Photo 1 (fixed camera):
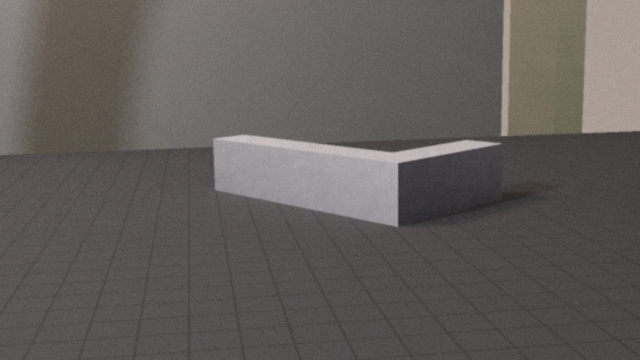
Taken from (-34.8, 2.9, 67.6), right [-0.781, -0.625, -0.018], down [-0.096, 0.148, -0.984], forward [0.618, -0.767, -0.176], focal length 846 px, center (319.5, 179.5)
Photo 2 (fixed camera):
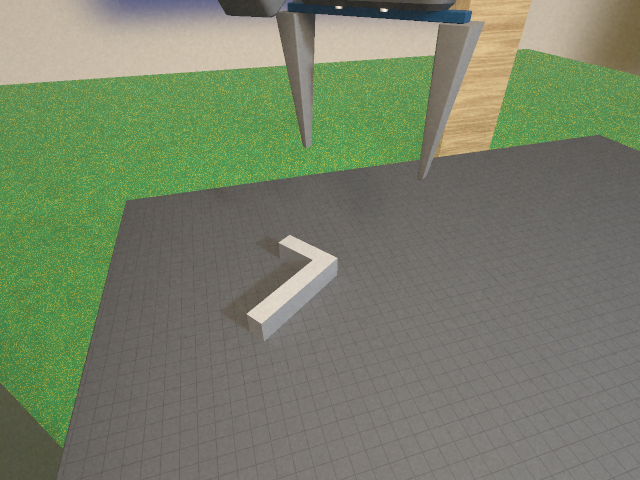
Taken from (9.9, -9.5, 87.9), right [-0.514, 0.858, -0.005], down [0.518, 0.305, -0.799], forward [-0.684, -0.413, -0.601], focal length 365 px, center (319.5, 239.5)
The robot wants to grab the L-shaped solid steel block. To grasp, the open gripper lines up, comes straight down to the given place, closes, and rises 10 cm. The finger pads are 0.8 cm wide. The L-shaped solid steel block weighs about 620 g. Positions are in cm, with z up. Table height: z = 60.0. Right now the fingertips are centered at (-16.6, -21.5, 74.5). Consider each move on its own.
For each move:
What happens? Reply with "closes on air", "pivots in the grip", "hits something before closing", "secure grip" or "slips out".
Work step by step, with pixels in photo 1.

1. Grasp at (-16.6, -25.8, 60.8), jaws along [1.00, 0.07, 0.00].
Open fingertips: (307, 184) and (544, 210)
Their height above the table: 0.8 cm
Way in: a finger hits the L-shaped solid steel block at (310, 146).
Answer: hits something before closing

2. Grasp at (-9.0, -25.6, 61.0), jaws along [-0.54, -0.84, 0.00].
Open fingertips: (153, 182) and (381, 165)
Their height above the table: 1.0 cm
Way in: clear.
The fingers overlap it by 1.5 cm from their tips.
Width at the pads: 2.5 cm
Once gripped, the pads press on it about 25° from head-on.
Weight: about 620 g
Center of mass: (352, 175), 4.1 cm horizontally from the middle of where it's gripped
That's more twist than the pads can resist.
Answer: pivots in the grip

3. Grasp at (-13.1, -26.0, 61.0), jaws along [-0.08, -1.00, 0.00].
Open fingertips: (256, 201) and (423, 165)
Their height above the table: 1.0 cm
Way in: clear.
The fingers overlap it by 1.5 cm from their tips.
Width at the pads: 1.9 cm
Once gripped, the pads press on it head-on.
Weight: about 620 g
Center of mass: (352, 175), 1.1 cm horizontally from the middle of where it's gripped
The pads can hold that.
Answer: secure grip
